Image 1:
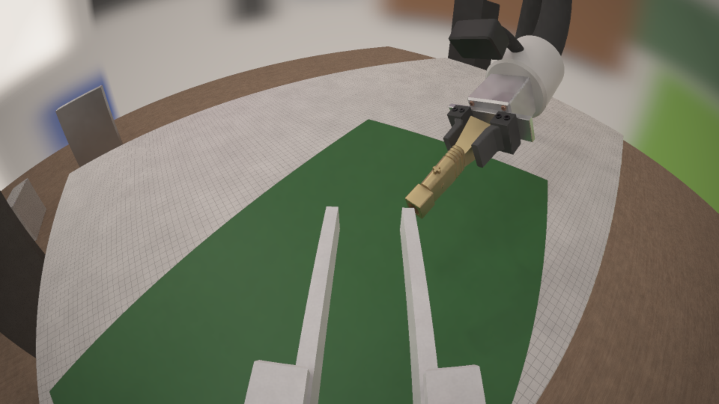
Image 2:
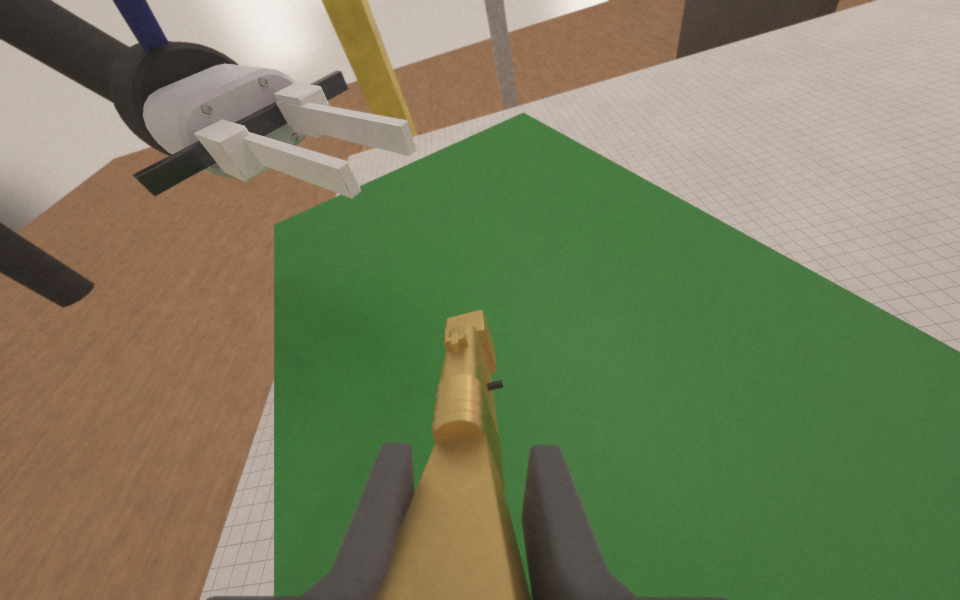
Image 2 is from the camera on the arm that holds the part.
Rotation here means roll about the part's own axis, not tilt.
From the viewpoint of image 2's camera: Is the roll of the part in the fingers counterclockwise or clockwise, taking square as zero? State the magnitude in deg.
17.2 degrees counterclockwise
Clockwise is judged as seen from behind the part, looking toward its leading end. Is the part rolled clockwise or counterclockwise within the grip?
Counterclockwise
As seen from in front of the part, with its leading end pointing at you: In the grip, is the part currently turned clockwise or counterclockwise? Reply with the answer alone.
Clockwise
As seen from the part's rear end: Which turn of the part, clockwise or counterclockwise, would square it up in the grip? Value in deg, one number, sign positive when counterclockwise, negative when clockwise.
-17.2
